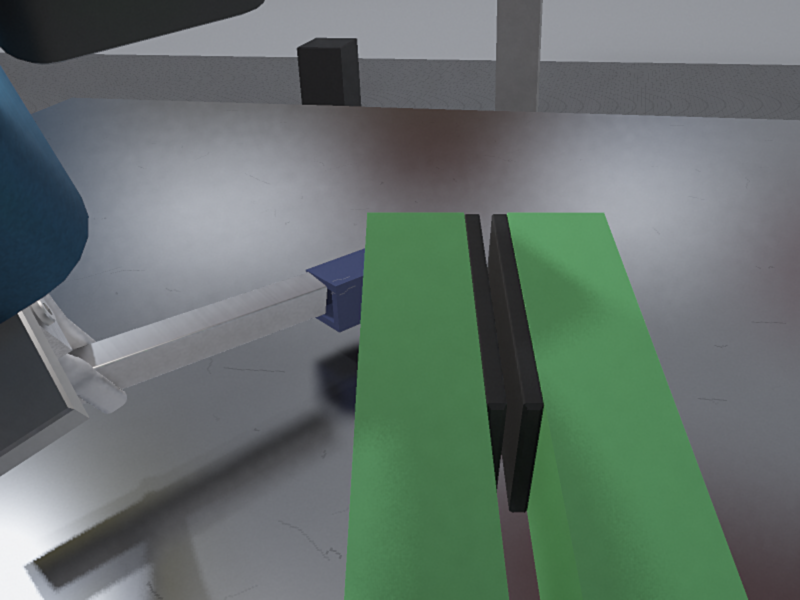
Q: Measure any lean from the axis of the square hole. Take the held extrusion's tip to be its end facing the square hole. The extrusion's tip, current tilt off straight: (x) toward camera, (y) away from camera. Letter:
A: y
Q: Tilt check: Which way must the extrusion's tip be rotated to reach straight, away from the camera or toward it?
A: The tip must be rotated 2.4° toward the camera.
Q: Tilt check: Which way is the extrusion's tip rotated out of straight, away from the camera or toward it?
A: The tip is rotated 2.4° away from the camera.
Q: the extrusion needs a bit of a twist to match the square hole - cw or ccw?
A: ccw
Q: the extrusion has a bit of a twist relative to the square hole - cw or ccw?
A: cw
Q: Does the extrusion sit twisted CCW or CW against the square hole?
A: It sits twisted 9.9° CW.
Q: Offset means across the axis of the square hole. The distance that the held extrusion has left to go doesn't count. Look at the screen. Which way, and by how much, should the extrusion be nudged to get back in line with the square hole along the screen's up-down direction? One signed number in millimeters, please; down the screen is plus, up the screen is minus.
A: +2.9 mm
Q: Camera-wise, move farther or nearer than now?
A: Farther
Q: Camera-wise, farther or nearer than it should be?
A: Nearer
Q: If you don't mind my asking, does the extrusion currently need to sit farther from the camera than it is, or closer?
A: farther
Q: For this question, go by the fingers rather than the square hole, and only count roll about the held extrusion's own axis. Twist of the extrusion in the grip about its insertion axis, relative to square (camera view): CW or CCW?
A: CCW
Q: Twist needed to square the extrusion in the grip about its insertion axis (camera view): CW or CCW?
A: CW
